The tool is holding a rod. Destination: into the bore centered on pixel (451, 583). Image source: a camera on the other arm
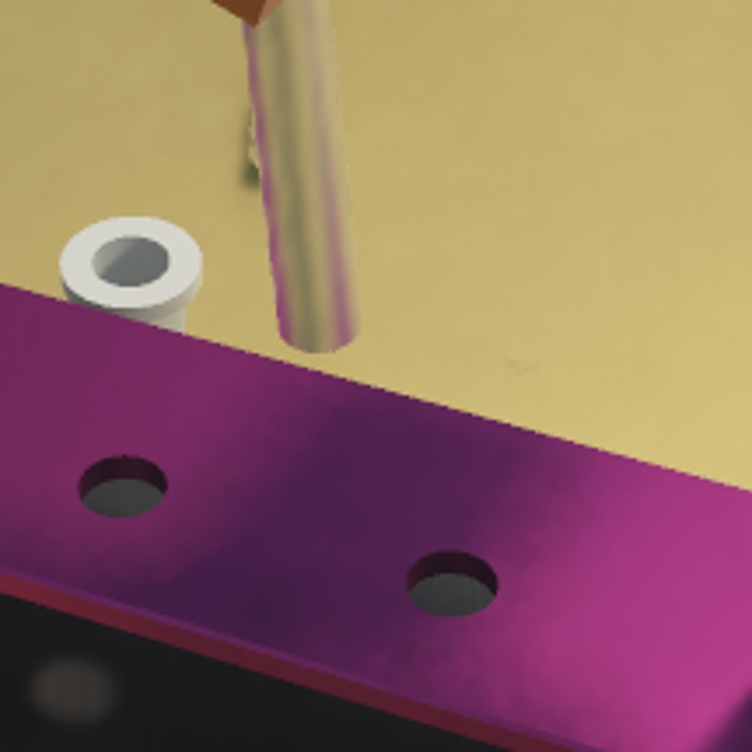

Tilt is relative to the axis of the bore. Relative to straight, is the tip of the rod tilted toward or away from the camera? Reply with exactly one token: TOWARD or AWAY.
TOWARD
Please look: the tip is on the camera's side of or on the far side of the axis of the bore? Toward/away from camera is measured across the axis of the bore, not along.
far side
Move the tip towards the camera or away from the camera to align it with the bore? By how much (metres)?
towards, 0.0090 m
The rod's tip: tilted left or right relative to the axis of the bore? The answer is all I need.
right
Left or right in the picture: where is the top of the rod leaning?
Left
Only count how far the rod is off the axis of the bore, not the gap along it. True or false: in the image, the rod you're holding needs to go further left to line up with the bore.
False
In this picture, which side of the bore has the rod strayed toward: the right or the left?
It has strayed toward the left.
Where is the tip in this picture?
(321, 331)
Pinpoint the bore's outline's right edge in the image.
(498, 584)
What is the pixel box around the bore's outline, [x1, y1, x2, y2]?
[405, 550, 498, 617]
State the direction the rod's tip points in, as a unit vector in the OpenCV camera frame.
[0.10, 0.75, 0.66]
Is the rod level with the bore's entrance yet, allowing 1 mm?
no
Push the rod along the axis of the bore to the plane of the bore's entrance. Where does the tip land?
(321, 498)
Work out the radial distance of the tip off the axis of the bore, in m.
0.0137 m
